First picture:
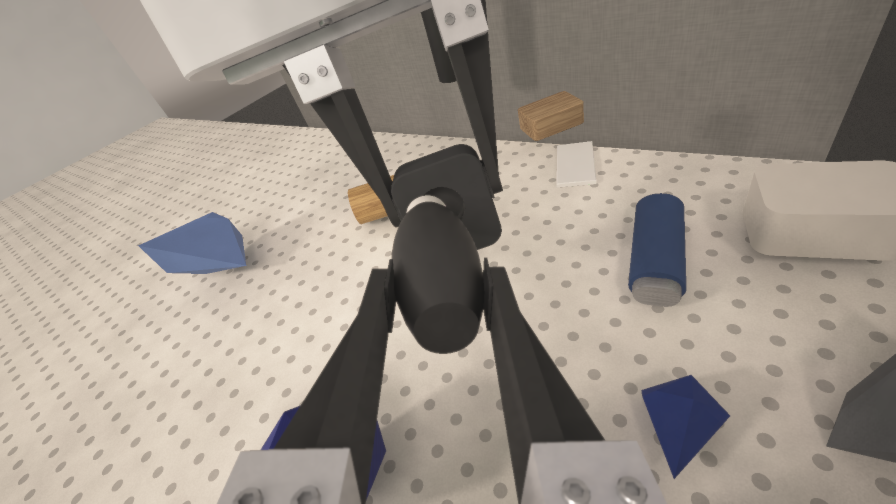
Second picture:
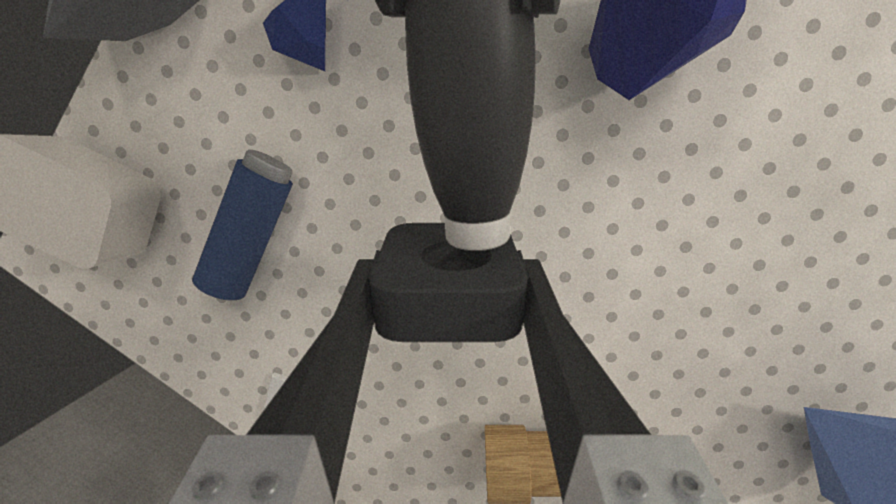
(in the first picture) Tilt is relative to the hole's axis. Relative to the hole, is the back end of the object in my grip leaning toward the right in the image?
Yes

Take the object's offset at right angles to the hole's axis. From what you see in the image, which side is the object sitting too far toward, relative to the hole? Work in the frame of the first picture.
The left

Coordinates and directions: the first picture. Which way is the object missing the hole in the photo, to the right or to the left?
It's missing it to the left.

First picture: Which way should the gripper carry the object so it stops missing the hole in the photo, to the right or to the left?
It should carry it to the right.
